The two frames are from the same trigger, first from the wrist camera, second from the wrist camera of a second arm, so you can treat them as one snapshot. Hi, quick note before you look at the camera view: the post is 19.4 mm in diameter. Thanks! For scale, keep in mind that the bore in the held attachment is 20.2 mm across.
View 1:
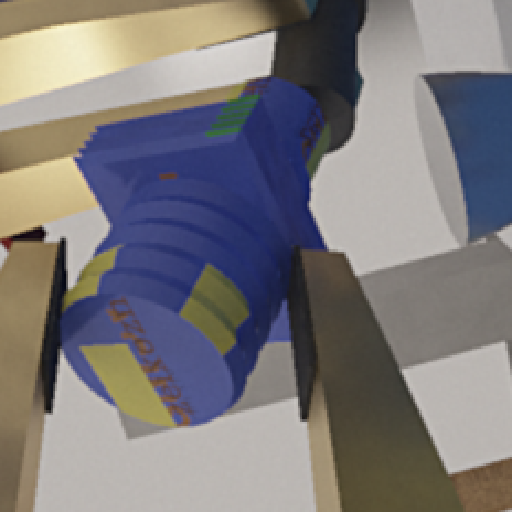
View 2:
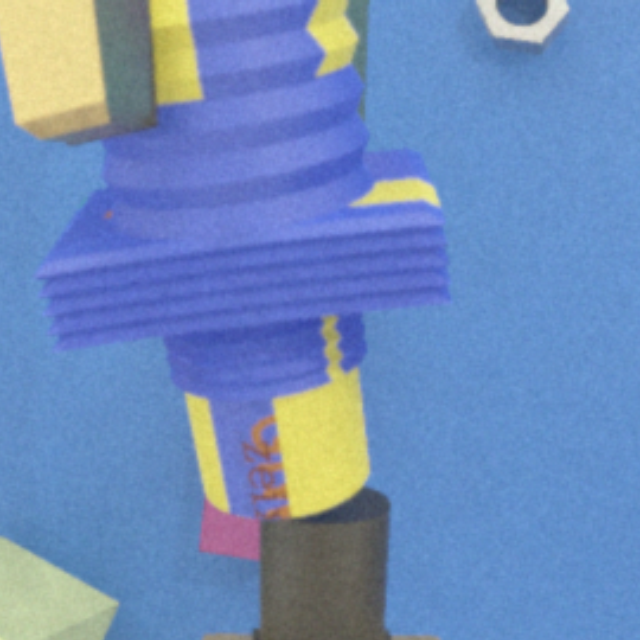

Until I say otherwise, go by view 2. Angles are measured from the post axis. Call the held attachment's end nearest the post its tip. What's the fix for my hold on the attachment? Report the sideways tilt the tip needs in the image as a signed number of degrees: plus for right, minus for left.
-8°
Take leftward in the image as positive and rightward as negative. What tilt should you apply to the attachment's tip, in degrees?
8°
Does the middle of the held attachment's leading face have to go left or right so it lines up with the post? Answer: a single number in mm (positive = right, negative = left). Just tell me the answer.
5.6
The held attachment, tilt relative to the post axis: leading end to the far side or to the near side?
far side
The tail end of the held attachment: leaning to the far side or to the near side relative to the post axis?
near side
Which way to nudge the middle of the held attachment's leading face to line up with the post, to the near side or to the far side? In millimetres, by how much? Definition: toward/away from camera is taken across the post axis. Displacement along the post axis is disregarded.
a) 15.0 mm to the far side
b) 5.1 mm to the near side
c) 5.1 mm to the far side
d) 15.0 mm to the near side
c
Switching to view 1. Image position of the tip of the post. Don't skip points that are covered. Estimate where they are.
[310, 122]
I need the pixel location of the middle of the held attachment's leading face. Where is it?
[275, 125]
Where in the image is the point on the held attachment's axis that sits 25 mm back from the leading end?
[235, 198]
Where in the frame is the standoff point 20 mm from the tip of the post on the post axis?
[305, 184]
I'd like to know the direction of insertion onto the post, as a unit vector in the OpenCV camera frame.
[0.13, -0.73, 0.67]
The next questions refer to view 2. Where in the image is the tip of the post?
[325, 501]
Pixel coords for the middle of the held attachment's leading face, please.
[287, 476]
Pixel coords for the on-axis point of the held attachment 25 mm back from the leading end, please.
[261, 313]
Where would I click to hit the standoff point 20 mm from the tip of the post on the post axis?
[327, 368]
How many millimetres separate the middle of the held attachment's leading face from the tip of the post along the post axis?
5.4 mm
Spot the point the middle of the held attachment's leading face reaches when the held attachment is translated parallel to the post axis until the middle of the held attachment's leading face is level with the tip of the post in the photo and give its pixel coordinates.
[286, 512]
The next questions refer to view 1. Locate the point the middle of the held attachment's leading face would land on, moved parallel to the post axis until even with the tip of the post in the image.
[277, 109]
